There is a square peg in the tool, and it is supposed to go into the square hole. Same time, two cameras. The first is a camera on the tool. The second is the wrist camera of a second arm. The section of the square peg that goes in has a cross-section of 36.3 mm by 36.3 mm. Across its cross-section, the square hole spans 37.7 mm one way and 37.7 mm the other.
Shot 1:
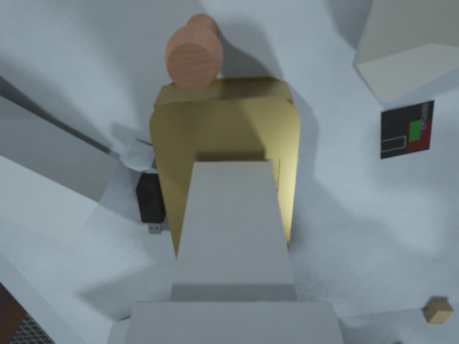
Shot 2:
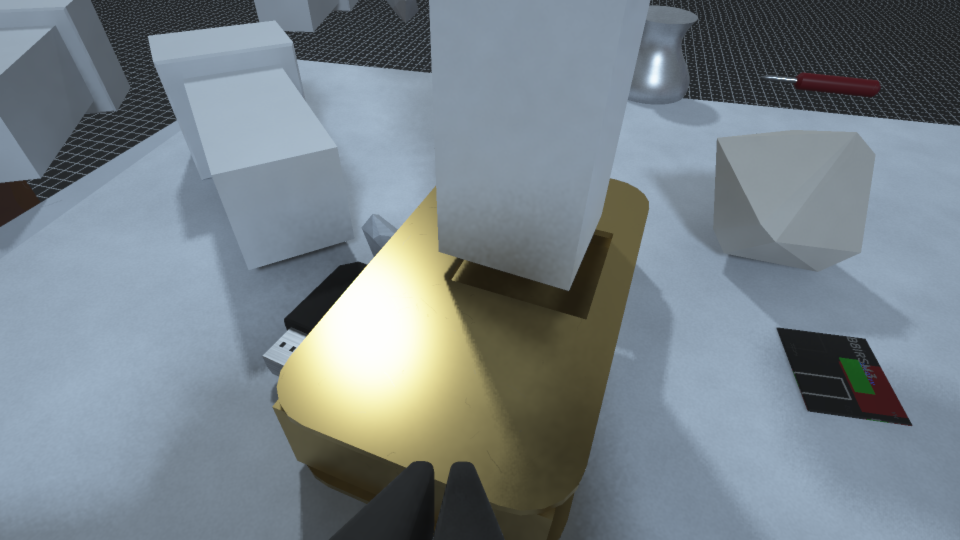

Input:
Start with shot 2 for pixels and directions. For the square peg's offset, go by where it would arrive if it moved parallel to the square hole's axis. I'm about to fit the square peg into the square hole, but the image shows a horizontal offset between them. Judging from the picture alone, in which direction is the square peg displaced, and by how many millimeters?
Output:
Left, 3.9 mm.
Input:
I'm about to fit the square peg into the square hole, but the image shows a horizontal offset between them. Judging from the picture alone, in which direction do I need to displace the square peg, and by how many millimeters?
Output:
Right, 3.9 mm.
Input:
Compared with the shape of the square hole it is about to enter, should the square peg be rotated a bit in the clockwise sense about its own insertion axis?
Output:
No
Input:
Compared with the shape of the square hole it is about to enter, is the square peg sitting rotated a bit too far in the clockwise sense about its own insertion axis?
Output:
Yes
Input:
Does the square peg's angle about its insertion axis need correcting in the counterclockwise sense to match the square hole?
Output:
Yes.
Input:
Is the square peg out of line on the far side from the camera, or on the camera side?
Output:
On the far side from the camera, 3.7 mm.
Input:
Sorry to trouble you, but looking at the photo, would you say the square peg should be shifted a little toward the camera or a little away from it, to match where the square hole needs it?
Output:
toward
